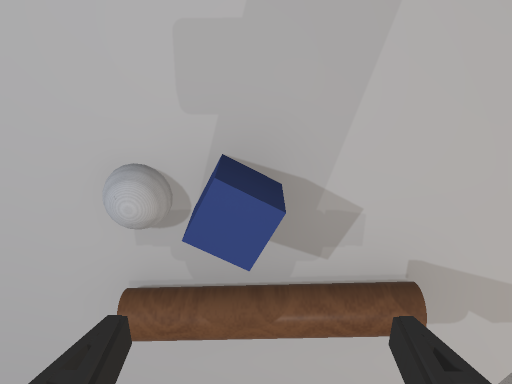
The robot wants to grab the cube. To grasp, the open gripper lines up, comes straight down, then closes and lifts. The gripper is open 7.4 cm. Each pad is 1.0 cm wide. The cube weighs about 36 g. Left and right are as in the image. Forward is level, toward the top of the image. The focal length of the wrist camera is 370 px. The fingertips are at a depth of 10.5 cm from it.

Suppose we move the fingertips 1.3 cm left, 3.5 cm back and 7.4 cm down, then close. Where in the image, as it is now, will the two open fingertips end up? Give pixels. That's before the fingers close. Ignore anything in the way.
[160, 276] and [306, 276]

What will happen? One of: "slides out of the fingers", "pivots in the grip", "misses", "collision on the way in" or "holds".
misses

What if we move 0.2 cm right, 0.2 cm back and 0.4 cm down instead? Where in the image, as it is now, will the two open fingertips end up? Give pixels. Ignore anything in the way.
[140, 324] and [391, 325]

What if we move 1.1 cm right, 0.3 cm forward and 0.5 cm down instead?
[170, 309] and [423, 310]

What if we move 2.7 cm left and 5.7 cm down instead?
[111, 231] and [284, 231]

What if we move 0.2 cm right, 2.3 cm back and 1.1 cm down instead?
[154, 360] and [374, 361]
